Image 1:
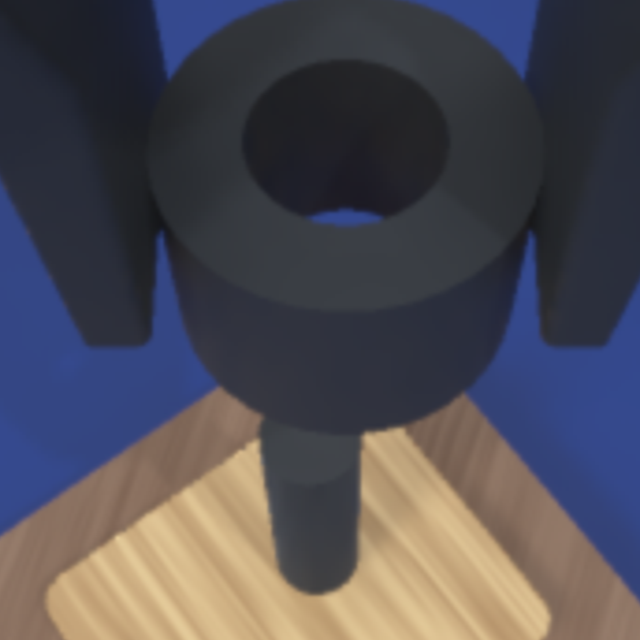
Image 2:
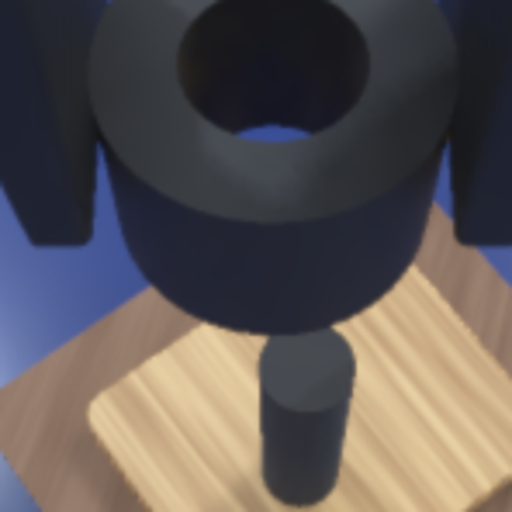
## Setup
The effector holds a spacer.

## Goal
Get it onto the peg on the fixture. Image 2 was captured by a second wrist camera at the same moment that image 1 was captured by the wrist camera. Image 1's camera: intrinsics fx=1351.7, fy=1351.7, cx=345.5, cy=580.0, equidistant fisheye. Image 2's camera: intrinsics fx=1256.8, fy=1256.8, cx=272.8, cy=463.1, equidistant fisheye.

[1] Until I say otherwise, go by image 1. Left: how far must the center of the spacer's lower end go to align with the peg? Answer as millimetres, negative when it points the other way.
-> 3.8

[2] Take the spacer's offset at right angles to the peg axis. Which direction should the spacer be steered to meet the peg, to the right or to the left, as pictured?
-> It should be steered to the left.

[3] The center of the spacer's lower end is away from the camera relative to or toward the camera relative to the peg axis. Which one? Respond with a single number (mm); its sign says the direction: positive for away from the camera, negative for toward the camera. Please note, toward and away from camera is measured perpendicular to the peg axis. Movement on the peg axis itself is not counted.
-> -2.0

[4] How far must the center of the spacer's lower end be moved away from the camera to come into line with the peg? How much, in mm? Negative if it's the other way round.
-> 2.0
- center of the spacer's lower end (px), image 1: (345, 283)
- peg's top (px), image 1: (309, 436)
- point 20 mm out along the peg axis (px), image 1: (304, 352)
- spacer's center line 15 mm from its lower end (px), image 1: (345, 182)
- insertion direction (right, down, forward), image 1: [0.00, 0.30, 0.96]
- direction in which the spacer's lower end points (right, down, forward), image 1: [0.00, 0.30, 0.96]
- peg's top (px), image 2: (307, 366)
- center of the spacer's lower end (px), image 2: (273, 194)
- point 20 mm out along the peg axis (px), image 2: (312, 292)
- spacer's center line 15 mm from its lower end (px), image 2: (273, 101)
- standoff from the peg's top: 36.6 mm
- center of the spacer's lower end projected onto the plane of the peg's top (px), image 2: (273, 350)
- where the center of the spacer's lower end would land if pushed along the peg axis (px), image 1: (345, 452)

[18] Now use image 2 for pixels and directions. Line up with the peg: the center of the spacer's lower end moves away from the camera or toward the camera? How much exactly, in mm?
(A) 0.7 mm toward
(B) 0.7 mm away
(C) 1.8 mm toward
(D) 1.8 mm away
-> C
